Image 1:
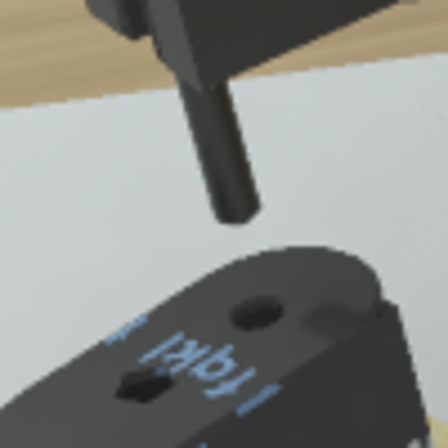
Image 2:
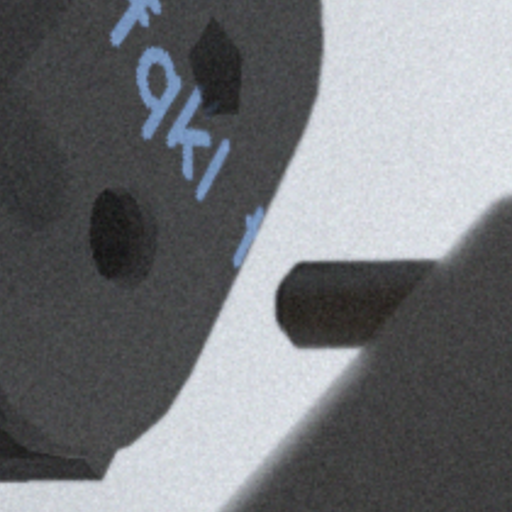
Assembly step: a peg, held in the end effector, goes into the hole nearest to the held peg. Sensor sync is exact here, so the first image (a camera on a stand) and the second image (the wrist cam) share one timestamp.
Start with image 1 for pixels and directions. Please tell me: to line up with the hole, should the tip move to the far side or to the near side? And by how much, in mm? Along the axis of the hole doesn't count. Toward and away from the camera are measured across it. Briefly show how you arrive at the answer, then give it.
Image 1: tip at (239, 217), hole at (258, 312)
Image 2: tip at (288, 305), hole at (125, 233)
Let g be the gap along the axis, d the offset away from image 1's camera, and s the offset to the right in image 1
s ≈ 1.0 mm
In image 1 it looks 12.5 mm out along the axis: 0.85 g + 0.52 d = 12.5
In image 2 it looks 5.4 mm across the axis (down is positive): 0.97 d + 0.25 s = 5.4
Solving: g = 11.5 mm, d = 5.3 mm
So: near side, 5.3 mm
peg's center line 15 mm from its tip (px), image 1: (212, 120)
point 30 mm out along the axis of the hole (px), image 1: (204, 118)
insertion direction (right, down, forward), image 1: [0.18, 0.85, 0.49]
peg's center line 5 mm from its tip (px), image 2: (357, 304)
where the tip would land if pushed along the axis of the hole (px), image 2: (130, 307)
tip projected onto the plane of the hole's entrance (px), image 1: (259, 290)
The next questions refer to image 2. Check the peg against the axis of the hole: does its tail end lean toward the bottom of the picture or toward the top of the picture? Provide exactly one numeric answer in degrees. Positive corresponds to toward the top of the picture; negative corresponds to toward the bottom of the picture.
0
